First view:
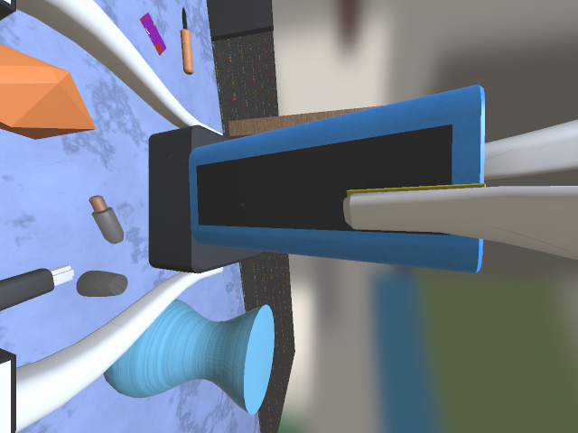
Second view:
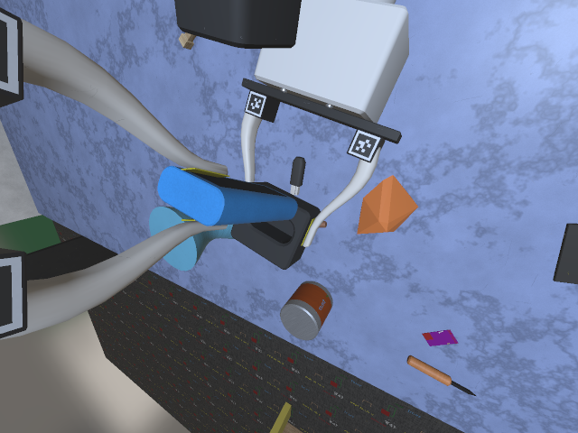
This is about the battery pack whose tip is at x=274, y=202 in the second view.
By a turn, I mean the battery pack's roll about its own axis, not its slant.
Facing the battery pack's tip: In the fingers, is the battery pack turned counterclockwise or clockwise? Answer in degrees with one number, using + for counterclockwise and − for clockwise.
24
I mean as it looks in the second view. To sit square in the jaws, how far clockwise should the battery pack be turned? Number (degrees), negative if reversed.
-24
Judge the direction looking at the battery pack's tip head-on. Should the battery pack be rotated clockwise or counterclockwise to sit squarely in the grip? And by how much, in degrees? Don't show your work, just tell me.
clockwise, 24°
